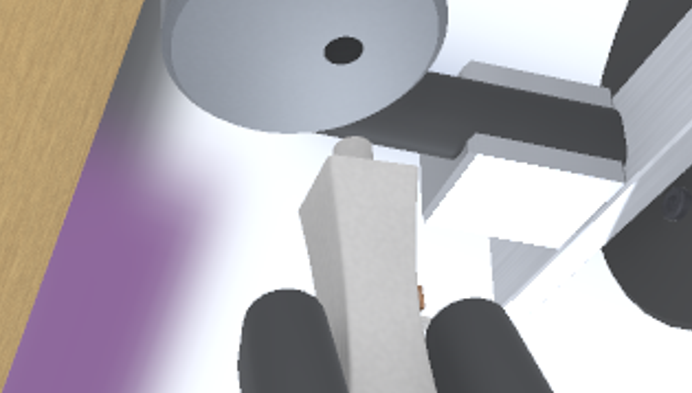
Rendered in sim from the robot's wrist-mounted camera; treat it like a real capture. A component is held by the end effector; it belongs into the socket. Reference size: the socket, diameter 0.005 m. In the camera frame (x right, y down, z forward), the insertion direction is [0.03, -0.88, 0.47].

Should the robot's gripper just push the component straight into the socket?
Yes. It's lined up and straight, so push it straight in.
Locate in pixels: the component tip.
(352, 148)
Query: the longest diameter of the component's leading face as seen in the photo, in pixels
40
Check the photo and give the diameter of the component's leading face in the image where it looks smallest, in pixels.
24
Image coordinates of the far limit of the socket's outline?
(344, 64)
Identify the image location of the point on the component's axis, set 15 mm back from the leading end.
(361, 254)
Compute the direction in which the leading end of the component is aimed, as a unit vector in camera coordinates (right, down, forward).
[0.03, -0.88, 0.47]
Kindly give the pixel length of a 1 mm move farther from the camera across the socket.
5.5
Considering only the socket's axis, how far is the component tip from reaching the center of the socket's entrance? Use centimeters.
1.56 cm
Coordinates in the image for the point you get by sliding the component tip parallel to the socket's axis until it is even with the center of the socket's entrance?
(343, 50)
